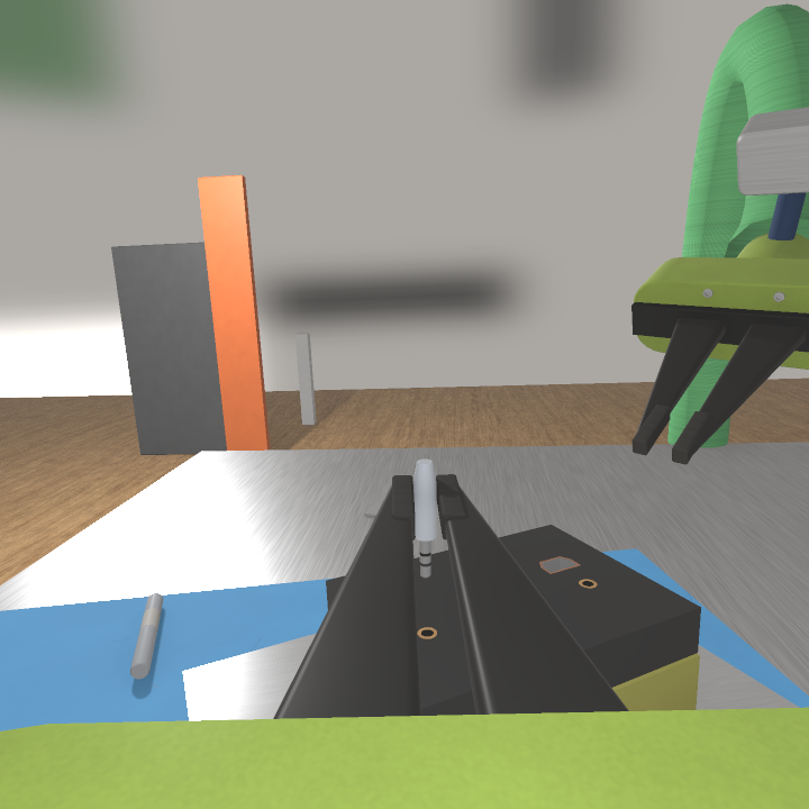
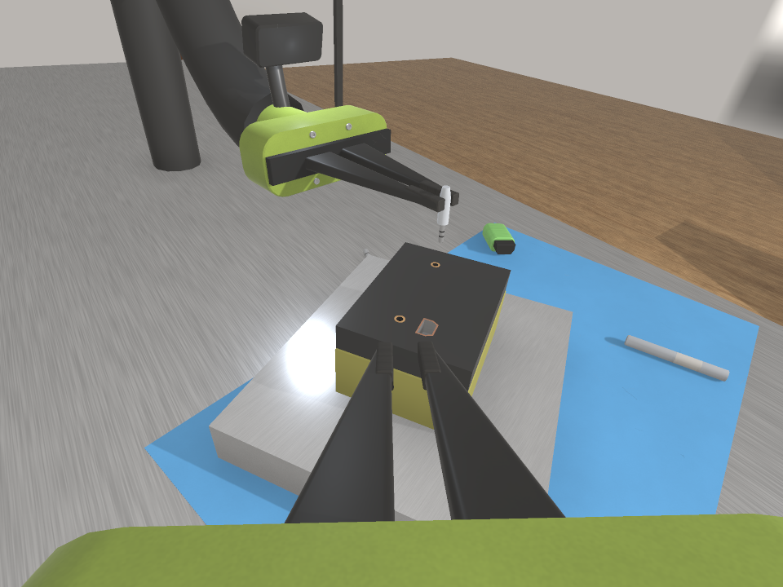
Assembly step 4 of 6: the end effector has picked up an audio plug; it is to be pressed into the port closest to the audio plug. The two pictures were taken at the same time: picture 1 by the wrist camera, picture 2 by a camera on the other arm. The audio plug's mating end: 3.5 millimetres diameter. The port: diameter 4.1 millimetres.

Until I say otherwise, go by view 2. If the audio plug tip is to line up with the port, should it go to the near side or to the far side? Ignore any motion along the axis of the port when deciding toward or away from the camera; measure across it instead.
far side
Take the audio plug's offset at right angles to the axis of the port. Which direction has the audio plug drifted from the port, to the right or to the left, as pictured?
It has drifted to the right.
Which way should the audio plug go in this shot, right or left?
It should go left.
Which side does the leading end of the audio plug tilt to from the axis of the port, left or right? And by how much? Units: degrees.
2° right
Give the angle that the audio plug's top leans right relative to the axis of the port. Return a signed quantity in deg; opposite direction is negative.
-2
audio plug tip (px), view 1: (425, 575)
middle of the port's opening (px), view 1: (427, 633)
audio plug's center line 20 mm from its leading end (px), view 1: (425, 518)
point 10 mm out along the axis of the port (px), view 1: (426, 605)
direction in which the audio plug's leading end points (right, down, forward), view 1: [0.02, 0.97, 0.25]
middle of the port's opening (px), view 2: (435, 264)
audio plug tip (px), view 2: (440, 241)
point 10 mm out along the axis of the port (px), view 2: (437, 252)
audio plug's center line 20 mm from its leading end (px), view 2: (443, 214)
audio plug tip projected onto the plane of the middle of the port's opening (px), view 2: (437, 265)
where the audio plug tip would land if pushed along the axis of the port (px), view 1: (427, 629)
